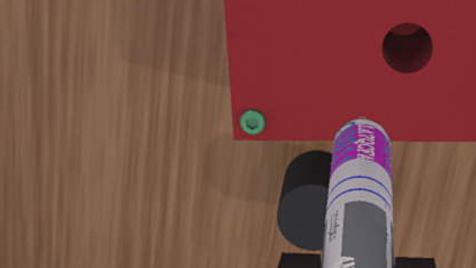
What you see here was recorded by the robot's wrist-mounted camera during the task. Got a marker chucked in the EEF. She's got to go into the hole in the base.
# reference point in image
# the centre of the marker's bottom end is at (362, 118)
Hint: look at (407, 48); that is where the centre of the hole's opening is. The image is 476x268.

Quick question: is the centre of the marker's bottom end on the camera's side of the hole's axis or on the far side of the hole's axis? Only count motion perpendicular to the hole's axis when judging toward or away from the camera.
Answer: far side
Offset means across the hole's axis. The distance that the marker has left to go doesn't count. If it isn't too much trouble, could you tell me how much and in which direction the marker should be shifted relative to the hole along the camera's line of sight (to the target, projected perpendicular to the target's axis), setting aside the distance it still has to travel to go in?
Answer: 6.4 mm toward the camera
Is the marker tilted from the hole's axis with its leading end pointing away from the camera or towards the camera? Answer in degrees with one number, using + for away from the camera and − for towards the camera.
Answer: 0
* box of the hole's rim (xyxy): [382, 22, 432, 73]
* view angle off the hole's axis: 16°
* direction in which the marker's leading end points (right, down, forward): [0.00, -0.51, 0.86]
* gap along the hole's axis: 33.3 mm
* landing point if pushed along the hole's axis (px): (364, 74)
